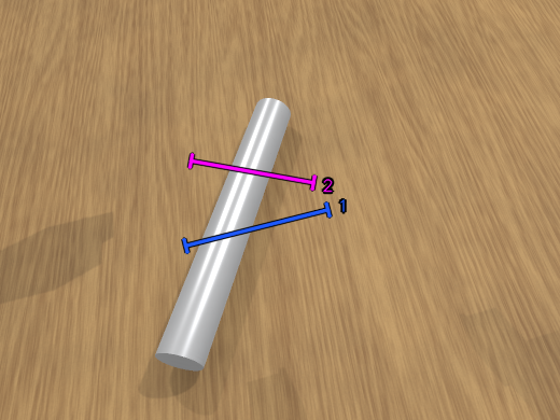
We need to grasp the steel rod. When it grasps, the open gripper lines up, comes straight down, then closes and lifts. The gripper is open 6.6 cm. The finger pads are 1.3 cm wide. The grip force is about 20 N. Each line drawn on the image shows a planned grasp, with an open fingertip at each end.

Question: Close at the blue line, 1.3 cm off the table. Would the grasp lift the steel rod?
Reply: No
